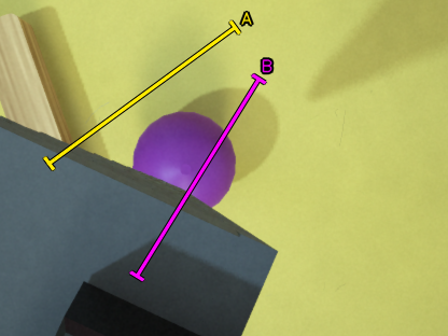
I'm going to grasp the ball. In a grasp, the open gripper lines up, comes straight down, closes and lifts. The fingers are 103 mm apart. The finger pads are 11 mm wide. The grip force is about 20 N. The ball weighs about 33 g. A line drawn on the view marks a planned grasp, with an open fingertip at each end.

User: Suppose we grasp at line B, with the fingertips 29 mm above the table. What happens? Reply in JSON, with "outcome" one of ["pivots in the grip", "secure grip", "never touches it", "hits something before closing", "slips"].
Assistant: {"outcome": "secure grip"}
